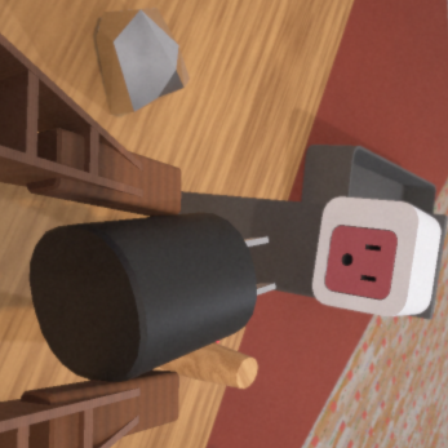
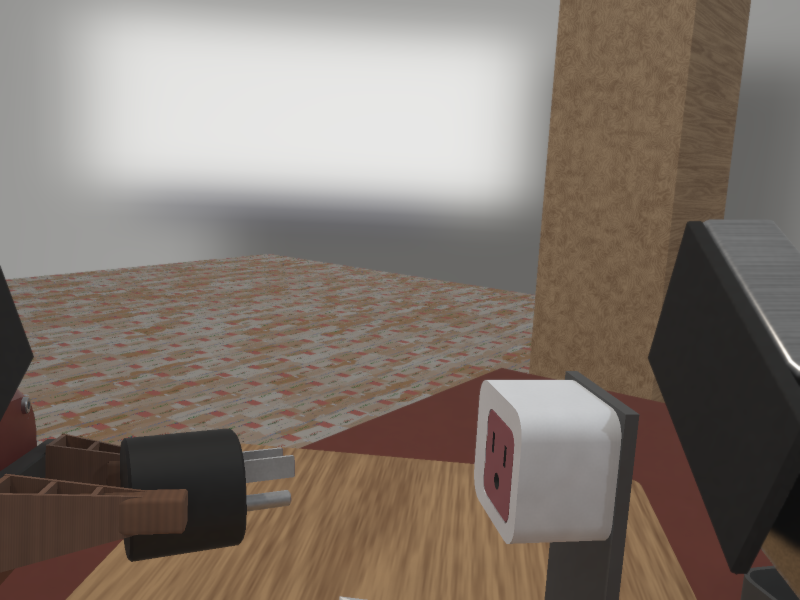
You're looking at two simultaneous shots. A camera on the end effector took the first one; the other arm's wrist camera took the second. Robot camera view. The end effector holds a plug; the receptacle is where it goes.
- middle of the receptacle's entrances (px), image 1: [359, 261]
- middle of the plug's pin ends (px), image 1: [249, 264]
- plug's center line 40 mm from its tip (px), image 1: [117, 297]
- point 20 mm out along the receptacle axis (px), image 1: [336, 257]
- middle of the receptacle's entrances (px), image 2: [497, 464]
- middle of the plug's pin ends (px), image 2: [289, 478]
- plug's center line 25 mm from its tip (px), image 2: [205, 488]
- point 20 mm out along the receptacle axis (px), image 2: [438, 465]
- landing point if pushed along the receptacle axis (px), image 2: [503, 473]
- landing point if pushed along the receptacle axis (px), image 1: [355, 275]
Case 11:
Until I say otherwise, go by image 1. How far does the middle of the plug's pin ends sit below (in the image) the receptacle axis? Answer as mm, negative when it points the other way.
+6.1
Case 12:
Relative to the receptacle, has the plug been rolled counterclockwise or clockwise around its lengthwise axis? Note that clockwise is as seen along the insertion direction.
counterclockwise
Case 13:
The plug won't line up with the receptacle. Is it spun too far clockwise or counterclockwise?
It's spun 10° too far counterclockwise.
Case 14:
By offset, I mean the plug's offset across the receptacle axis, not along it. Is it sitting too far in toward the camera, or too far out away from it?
Too far out away from it
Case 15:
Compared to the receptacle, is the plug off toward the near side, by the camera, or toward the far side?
Toward the far side, 0.8 mm.
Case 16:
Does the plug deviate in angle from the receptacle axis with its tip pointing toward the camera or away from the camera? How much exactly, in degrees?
0 deg
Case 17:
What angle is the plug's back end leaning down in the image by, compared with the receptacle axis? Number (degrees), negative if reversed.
+14
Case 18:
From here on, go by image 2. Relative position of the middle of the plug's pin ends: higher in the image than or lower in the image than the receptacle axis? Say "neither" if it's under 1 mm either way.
lower
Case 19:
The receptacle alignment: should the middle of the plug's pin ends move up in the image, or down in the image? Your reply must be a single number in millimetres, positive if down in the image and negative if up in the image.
-3.1
